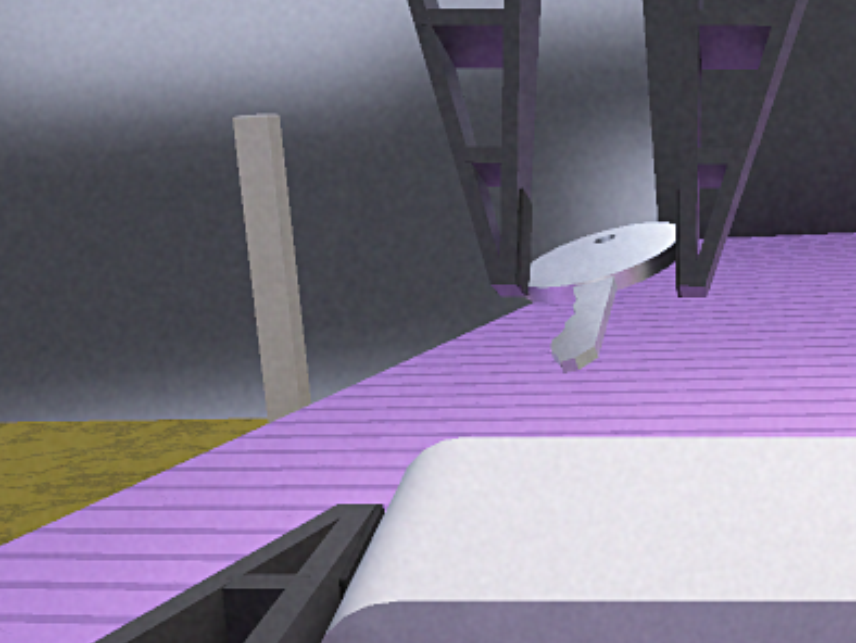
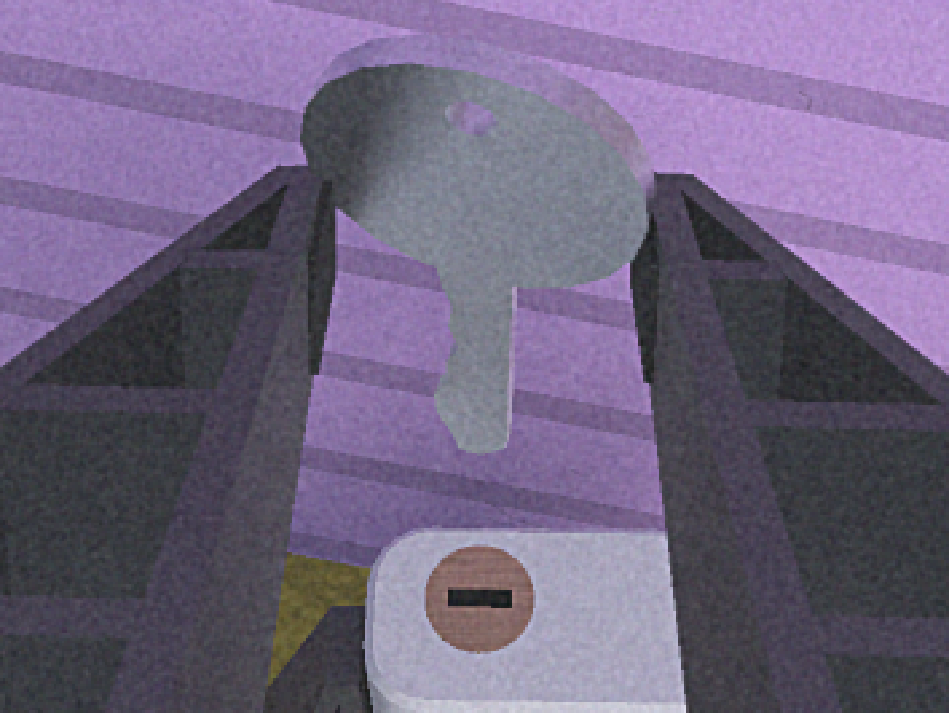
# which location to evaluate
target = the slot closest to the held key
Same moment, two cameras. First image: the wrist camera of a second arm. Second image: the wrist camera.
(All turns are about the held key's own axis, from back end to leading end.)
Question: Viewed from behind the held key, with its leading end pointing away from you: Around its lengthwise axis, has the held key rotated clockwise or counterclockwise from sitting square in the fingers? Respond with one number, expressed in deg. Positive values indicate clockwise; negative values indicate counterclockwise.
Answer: 15
